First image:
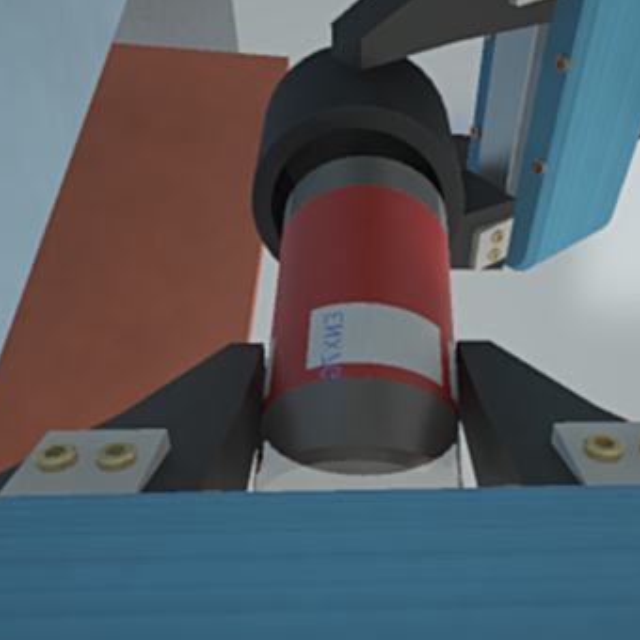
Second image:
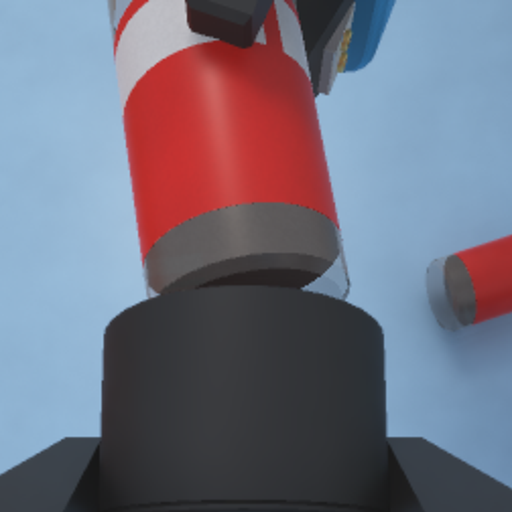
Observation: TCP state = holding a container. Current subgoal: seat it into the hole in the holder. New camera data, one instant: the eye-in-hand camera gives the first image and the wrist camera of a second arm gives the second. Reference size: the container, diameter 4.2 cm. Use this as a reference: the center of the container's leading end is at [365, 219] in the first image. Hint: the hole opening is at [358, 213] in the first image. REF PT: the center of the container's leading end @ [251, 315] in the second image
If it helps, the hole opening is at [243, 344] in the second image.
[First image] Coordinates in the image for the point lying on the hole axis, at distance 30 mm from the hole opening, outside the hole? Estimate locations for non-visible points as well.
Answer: [359, 283]
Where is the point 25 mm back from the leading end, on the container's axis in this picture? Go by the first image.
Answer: [364, 291]
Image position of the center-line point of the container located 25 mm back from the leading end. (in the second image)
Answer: [233, 207]
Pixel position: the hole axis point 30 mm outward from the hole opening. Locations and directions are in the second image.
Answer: [243, 212]
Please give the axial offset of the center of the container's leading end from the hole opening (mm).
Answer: 5.6
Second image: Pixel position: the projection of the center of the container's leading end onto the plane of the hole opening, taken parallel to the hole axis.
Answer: [251, 341]
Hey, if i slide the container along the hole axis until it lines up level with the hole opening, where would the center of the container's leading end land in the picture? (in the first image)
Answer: [365, 207]
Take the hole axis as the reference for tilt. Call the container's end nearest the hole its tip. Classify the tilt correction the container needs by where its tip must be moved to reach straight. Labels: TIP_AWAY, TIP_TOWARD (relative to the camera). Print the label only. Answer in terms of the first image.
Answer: TIP_AWAY
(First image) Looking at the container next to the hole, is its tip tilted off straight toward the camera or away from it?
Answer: Its tip is tilted off toward the camera.
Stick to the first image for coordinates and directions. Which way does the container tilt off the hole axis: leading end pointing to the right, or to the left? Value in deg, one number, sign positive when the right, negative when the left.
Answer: 2
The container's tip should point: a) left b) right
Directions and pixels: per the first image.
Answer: a
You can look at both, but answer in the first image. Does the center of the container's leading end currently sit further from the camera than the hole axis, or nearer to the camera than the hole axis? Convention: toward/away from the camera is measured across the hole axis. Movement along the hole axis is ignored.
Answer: nearer
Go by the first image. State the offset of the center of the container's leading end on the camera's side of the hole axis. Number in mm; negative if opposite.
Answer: 1.6
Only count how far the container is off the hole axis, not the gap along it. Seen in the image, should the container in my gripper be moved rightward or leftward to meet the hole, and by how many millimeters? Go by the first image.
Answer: Leftward, 2.0 mm
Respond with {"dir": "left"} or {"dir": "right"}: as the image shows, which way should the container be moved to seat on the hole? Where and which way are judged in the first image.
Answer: {"dir": "left"}
